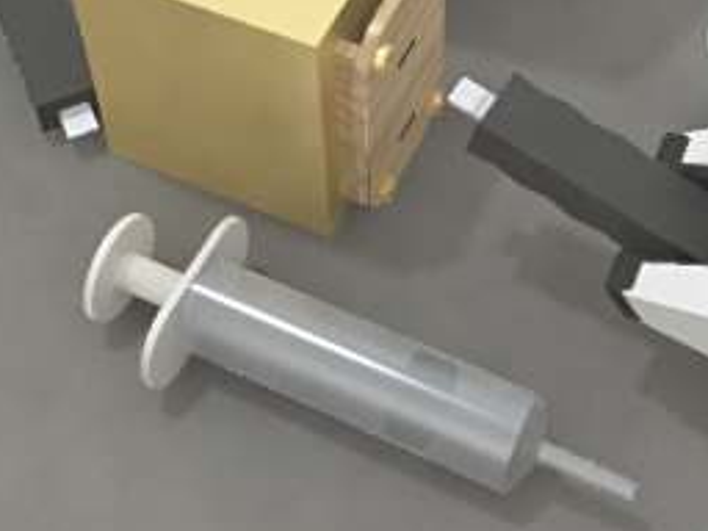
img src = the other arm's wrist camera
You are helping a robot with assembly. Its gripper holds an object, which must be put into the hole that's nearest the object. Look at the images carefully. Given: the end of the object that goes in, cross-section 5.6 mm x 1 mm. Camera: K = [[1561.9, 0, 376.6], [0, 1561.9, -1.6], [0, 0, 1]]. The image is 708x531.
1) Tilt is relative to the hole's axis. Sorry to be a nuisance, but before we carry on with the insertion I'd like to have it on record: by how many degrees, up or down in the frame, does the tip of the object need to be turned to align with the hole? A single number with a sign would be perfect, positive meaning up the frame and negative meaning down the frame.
-13°
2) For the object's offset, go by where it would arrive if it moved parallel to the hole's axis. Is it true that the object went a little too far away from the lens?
No
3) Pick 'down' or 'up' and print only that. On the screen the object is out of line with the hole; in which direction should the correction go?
up
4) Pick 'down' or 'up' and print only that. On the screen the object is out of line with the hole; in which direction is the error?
down
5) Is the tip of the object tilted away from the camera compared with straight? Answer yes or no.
no
